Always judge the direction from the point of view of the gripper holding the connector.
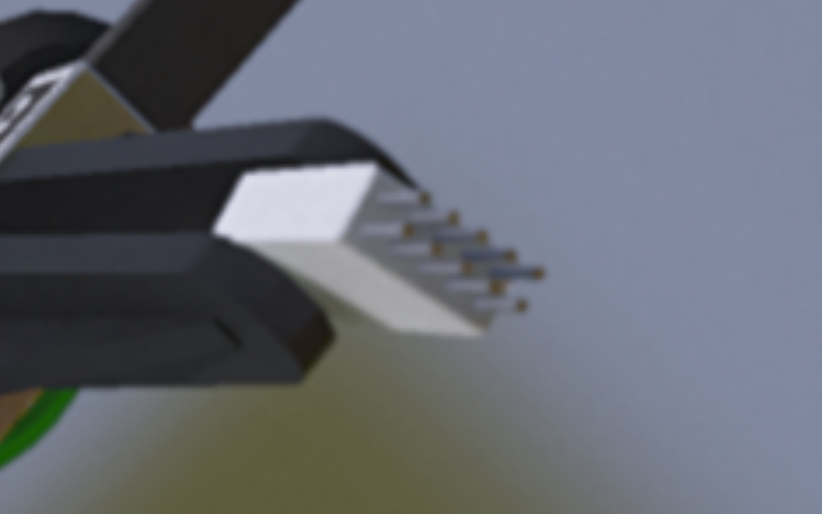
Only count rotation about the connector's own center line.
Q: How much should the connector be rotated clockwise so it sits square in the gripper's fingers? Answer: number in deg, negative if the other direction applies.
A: -12.6
